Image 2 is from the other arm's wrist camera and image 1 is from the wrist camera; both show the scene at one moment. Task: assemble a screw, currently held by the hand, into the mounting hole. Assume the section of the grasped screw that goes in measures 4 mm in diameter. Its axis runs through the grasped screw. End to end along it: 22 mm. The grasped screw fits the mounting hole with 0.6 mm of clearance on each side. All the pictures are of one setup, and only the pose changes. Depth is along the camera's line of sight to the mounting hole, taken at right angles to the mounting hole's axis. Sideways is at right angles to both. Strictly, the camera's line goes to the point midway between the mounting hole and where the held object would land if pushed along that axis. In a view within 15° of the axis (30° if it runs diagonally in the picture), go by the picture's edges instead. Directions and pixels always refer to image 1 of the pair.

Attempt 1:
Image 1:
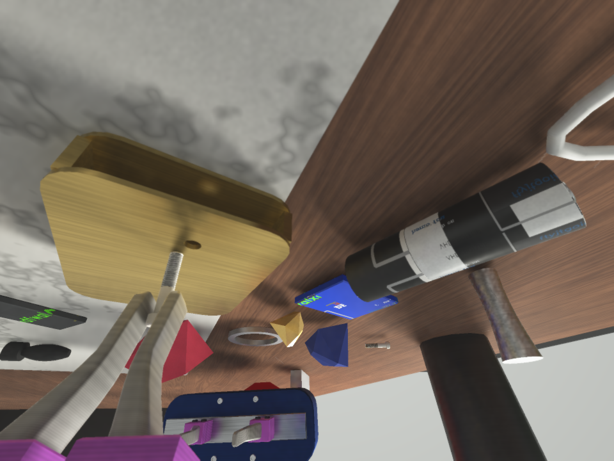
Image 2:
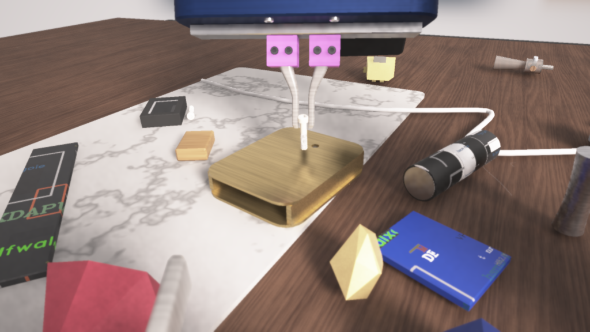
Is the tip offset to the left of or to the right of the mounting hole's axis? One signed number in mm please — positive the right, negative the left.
-3.6
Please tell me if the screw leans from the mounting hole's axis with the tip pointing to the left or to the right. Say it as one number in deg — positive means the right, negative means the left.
-3
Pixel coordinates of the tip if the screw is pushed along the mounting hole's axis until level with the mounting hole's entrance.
[177, 253]

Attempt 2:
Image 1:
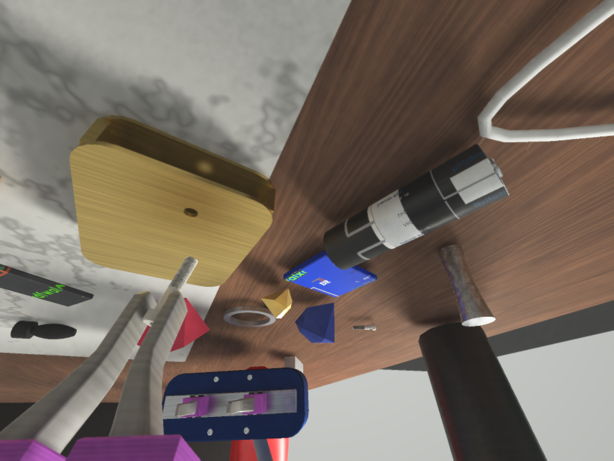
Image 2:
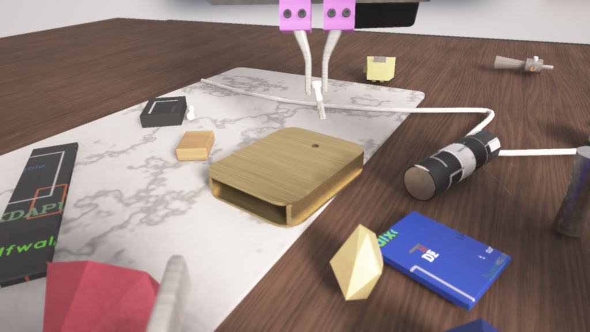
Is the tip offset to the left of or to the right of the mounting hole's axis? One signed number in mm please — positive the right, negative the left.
4.8
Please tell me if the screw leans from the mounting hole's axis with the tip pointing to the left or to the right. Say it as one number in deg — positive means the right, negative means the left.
13
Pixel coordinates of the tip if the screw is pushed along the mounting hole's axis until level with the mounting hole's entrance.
[204, 215]
